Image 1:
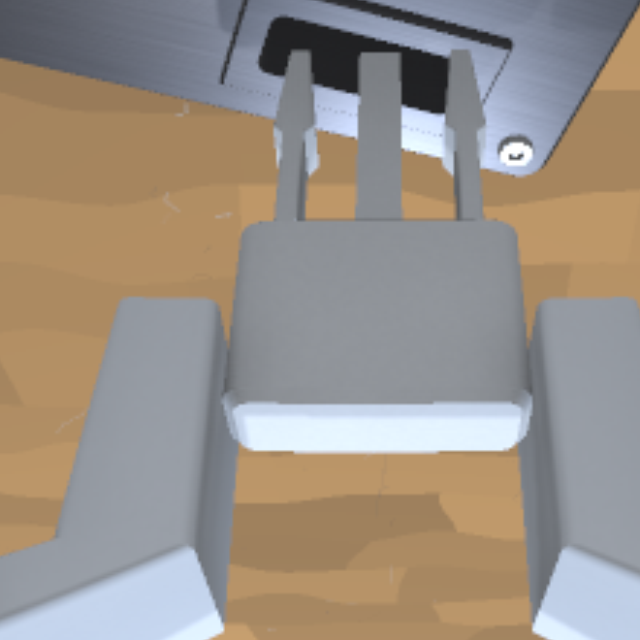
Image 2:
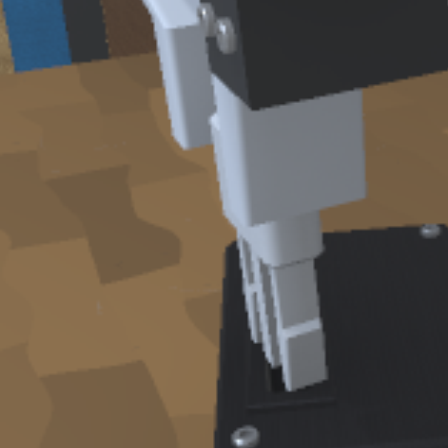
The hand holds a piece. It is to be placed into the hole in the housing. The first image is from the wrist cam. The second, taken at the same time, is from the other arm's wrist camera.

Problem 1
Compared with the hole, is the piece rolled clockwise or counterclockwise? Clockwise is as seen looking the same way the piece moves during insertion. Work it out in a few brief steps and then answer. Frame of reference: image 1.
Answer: Across its leading end, its midline runs from (292, 75) to (469, 73)
Matched to the hole, that would run from (295, 53) to (463, 95)
So it's rolled about 19° counterclockwise
Answer: Counterclockwise
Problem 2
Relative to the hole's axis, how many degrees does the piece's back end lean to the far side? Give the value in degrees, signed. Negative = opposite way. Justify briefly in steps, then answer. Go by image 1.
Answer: If it were straight, the piece would be seen about 39° from end-on
It's seen about 41° from end-on
Its back end leans 41 - 39 = 2° to the far side, so its leading end points to the near side
Answer: 2
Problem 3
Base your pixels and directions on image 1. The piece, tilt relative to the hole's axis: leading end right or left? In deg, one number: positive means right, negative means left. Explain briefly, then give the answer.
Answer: Leading end at (380, 74)
30 mm back along its center line: (379, 284)
If it were straight, that would be at (384, 277)
The difference has a component of 5.4 px left
At about 10.66 px/mm, that's 5.4 / 10.66 = 0.5 mm
Its back end leans asin(0.5 / 30) = 1° that way, so its leading end points right
Answer: 1
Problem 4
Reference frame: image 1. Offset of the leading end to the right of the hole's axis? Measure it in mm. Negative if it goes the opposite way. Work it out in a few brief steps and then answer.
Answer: Leading end at (380, 74), hole at (364, 66)
Gap along the axis ≈ 0.4 mm
Pushed straight in, it lands at (380, 71)
Its miss has a component of 16.4 px right
Scale that way ≈ 8.81 px/mm
Offset = 16.4 / 8.81 = 1.9 mm
Answer: 1.9
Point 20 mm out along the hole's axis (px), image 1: (364, 192)
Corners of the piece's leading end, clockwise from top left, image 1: (290, 50), (470, 49), (467, 97), (294, 98)
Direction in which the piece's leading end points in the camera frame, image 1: [0.01, -0.74, 0.67]
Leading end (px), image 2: (288, 358)
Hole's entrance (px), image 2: (288, 353)
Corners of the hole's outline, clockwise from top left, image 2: (265, 322), (309, 318), (315, 388), (266, 393)
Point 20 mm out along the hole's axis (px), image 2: (280, 259)
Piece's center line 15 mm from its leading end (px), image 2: (279, 287)
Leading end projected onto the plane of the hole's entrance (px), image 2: (288, 360)
